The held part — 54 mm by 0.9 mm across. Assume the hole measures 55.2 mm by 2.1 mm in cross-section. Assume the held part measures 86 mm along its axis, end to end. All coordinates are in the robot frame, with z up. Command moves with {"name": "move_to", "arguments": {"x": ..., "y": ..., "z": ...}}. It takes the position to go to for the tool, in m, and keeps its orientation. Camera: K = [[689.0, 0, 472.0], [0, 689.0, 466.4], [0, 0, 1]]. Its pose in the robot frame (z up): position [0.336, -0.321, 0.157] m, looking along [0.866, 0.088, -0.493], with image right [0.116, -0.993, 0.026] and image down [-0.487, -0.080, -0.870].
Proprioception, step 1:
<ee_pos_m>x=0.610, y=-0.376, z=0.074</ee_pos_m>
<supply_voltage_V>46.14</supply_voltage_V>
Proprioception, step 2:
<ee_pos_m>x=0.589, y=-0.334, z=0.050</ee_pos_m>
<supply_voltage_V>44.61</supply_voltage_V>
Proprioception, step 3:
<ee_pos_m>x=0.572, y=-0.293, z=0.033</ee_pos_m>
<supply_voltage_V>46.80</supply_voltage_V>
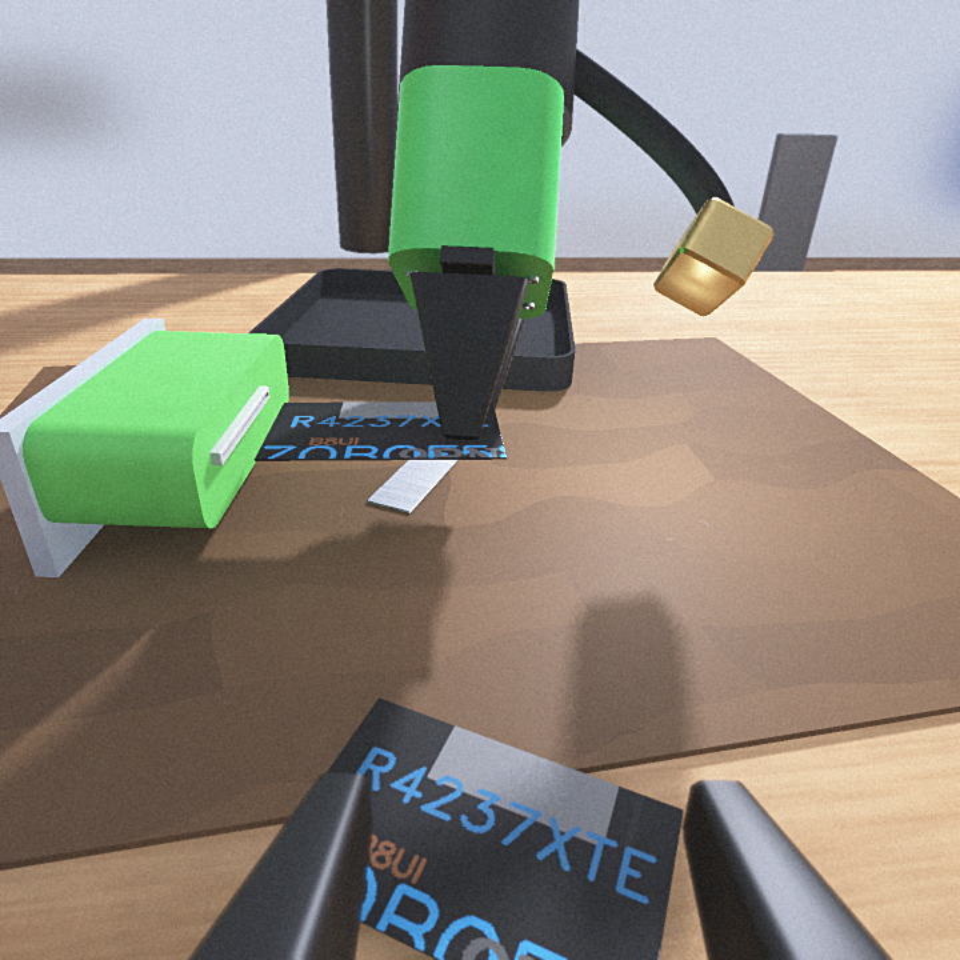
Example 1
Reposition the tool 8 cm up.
{"name": "move_to", "arguments": {"x": 0.572, "y": -0.293, "z": 0.113}}

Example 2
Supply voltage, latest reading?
46.80 V

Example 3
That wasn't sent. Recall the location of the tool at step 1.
x=0.610, y=-0.376, z=0.074
